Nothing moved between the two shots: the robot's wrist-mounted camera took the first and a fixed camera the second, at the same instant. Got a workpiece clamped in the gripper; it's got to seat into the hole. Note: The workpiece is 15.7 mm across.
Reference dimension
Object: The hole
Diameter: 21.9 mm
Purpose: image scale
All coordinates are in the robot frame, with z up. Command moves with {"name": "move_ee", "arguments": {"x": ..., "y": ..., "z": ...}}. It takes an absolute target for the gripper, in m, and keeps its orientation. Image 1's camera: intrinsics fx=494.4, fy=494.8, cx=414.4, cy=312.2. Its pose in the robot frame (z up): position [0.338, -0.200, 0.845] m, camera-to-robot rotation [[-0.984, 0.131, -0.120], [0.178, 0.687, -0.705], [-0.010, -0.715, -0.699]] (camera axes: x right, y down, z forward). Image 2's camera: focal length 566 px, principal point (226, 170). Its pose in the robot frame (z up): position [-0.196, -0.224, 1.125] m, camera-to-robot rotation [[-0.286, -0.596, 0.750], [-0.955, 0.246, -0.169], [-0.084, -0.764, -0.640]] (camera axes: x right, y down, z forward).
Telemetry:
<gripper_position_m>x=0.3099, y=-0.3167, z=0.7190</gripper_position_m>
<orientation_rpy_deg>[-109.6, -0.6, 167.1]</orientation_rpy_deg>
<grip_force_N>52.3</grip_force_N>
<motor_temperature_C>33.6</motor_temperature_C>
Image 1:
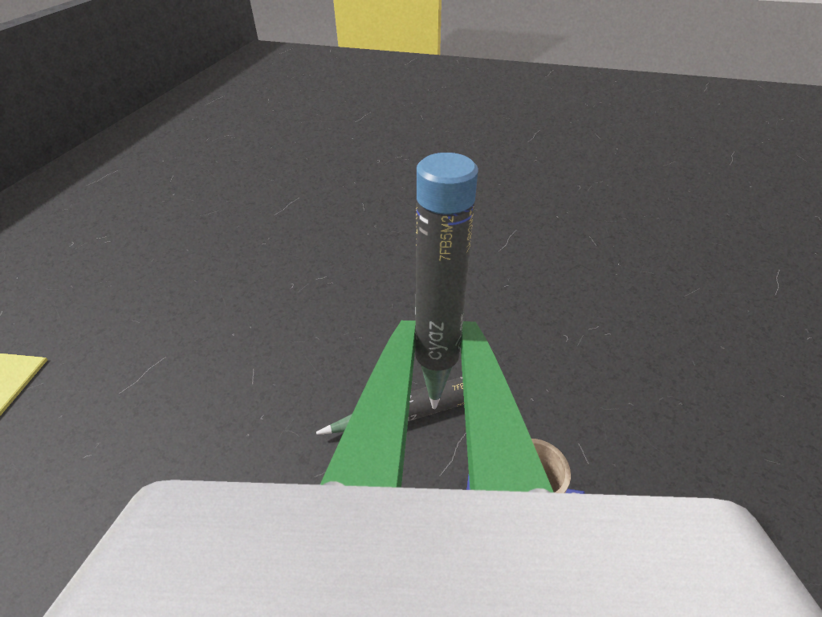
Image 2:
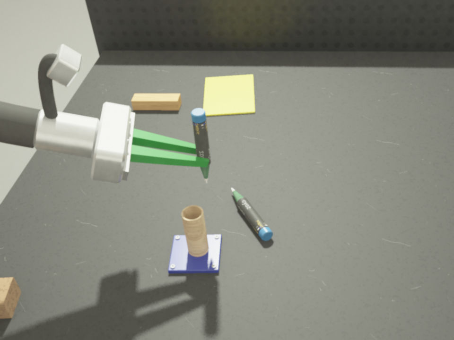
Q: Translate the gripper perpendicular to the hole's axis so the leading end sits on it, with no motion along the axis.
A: {"name": "move_ee", "arguments": {"x": 0.2760, "y": -0.2891, "z": 0.7190}}
